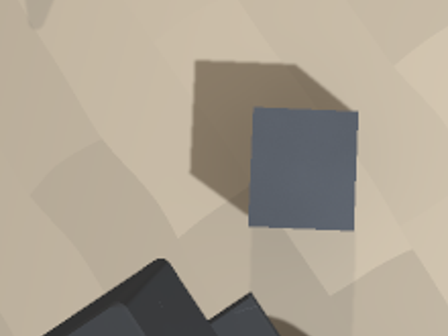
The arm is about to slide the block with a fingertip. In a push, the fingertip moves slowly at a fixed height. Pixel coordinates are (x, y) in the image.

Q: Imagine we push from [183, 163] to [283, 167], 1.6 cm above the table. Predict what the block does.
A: It slides along with almost no turn.
